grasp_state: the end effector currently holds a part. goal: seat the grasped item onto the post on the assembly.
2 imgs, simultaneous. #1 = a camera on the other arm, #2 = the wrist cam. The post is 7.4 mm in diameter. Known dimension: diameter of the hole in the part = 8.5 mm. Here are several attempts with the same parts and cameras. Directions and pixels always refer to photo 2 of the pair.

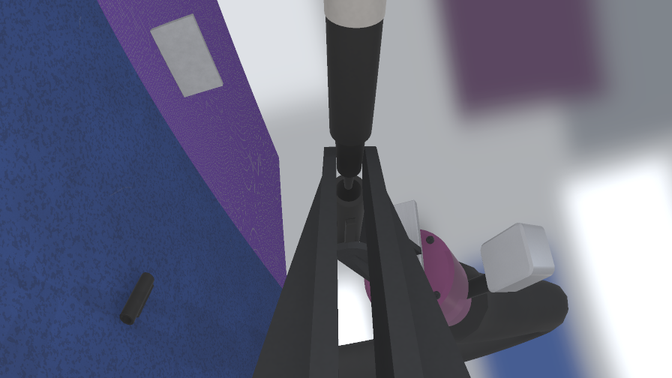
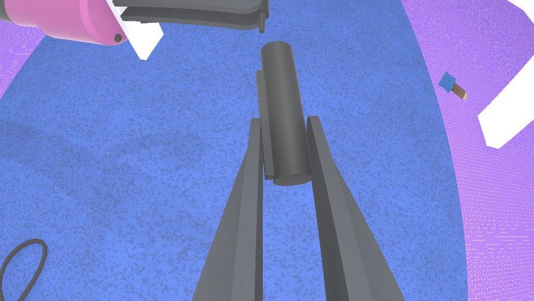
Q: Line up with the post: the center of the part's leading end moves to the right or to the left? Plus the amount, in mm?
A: 5 mm left

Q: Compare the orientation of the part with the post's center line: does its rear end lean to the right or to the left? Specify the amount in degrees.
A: 3.4 degrees right

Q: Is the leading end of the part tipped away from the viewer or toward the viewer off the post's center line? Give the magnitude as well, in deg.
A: 0.1 degrees away

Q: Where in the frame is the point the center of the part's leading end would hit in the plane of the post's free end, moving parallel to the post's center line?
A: [275, 30]

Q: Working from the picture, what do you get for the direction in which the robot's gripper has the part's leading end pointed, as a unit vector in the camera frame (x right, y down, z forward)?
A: [-0.09, -0.92, 0.38]

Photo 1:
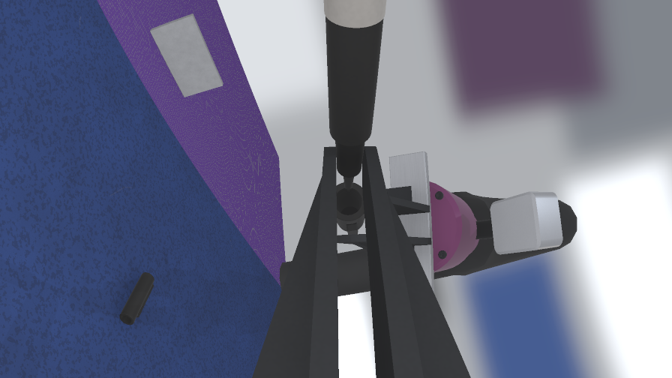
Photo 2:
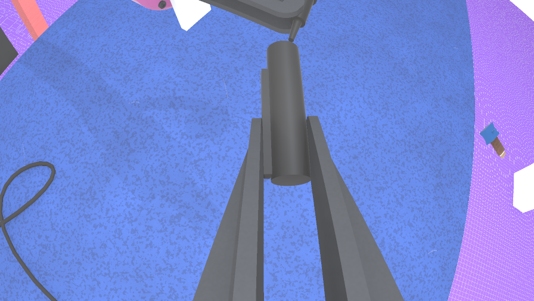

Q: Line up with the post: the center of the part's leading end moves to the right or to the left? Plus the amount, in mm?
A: 2 mm right

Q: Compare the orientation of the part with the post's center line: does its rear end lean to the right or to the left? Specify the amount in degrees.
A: 17.9 degrees right

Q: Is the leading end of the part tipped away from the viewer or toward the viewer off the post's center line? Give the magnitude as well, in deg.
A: 6.9 degrees away

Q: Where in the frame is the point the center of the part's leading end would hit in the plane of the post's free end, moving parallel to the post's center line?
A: [286, 39]

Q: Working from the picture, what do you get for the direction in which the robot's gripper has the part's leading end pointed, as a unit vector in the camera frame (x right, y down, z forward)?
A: [-0.03, -0.93, 0.38]

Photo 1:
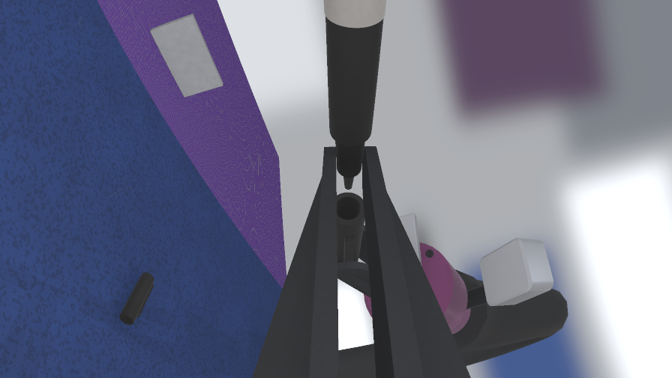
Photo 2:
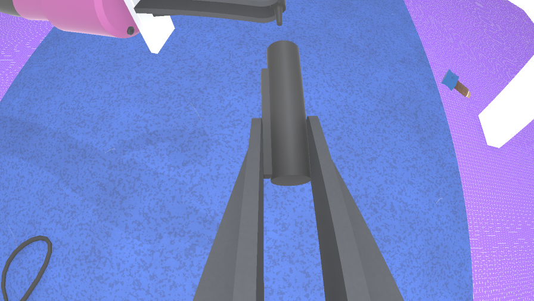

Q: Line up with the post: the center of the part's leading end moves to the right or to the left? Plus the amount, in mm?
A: 0 mm

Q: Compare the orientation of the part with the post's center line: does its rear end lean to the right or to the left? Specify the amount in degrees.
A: 0.1 degrees left

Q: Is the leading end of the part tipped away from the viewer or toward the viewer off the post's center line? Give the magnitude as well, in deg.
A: 0.2 degrees toward

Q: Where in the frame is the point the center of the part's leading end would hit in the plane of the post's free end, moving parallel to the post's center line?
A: [280, 23]

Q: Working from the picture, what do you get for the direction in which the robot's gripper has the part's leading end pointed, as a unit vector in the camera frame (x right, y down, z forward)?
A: [-0.02, -0.93, 0.37]

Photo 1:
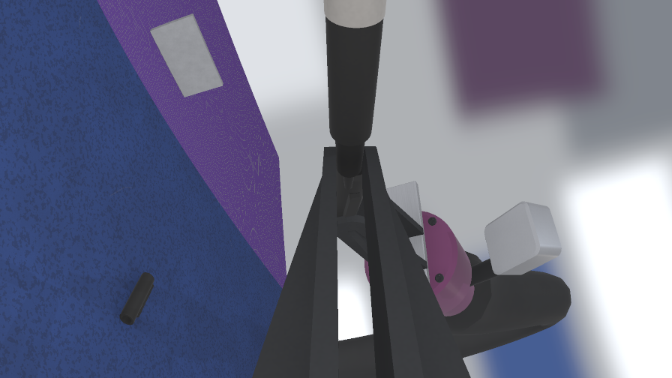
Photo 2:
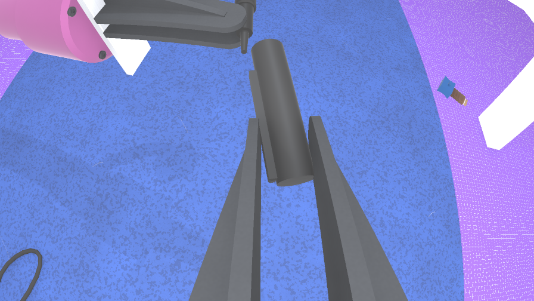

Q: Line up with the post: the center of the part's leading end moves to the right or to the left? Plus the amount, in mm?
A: 9 mm left

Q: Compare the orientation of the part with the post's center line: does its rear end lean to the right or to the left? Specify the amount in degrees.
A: 8.8 degrees right

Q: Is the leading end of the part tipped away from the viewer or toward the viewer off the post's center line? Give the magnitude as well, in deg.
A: 3.4 degrees toward

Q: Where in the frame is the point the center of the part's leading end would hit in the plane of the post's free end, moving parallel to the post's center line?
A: [266, 46]

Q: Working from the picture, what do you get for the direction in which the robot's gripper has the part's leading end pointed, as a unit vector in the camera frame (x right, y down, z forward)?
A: [-0.18, -0.93, 0.31]

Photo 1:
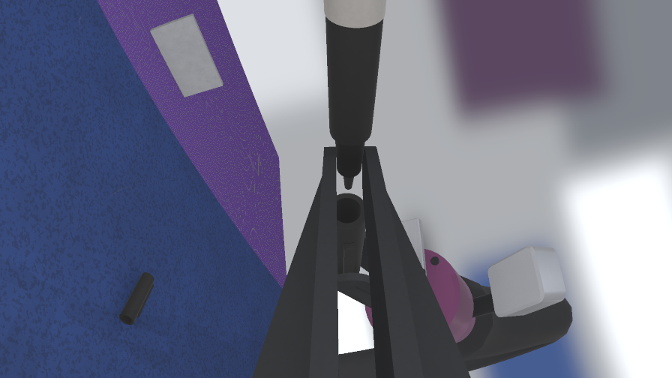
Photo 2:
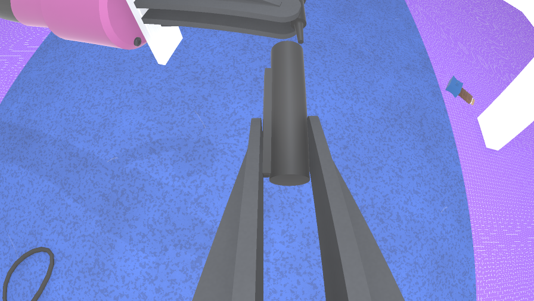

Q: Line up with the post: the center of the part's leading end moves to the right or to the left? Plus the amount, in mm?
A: 6 mm right

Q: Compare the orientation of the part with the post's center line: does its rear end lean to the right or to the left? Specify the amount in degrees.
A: 2.4 degrees left

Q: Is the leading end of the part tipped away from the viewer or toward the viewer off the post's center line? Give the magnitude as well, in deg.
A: 0.6 degrees away

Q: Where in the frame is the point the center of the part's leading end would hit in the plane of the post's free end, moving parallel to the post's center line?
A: [286, 43]

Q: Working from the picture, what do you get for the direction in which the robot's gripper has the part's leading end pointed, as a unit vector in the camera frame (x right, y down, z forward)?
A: [0.02, -0.92, 0.38]
